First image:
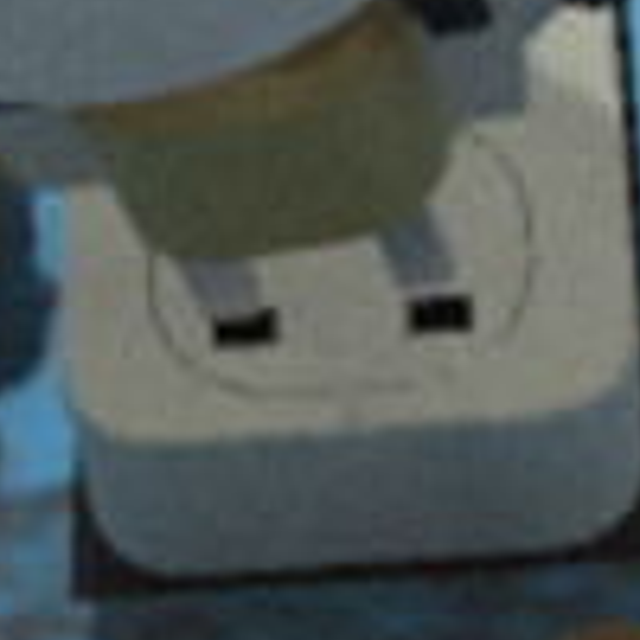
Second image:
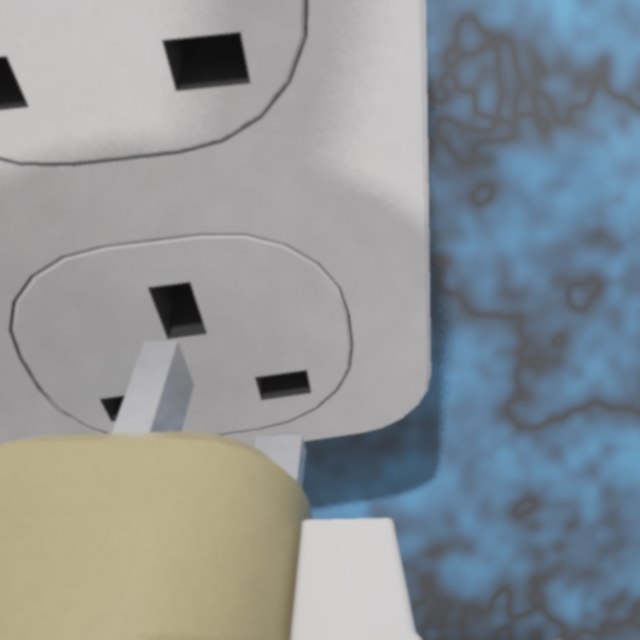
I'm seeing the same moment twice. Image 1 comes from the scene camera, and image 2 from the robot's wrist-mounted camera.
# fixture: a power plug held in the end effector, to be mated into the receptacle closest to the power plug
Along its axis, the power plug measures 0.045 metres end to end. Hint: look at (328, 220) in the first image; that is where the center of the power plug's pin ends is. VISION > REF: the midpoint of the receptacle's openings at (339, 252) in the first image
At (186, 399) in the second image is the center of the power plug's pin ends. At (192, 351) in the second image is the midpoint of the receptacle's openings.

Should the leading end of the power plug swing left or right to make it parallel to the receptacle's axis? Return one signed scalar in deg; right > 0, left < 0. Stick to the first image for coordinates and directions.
-9

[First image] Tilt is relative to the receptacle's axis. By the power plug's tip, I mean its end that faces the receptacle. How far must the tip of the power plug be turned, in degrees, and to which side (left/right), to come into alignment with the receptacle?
9 degrees, left

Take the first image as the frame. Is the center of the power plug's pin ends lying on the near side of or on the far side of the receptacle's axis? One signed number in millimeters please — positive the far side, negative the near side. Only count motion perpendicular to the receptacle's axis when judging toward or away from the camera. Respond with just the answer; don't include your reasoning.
-0.9

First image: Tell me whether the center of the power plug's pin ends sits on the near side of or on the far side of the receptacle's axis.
Near side

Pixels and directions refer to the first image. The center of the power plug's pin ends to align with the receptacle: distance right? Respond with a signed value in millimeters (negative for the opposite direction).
0.7

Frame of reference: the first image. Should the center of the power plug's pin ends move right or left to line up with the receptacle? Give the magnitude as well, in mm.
Right, 0.7 mm
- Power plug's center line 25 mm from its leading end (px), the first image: (271, 89)
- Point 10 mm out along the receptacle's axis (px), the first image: (331, 201)
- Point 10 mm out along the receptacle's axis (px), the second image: (187, 407)
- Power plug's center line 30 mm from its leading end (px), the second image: (122, 635)
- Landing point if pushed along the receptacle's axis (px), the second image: (190, 356)
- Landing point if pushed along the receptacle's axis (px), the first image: (334, 260)

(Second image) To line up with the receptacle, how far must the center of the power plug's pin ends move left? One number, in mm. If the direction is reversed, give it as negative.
-0.3
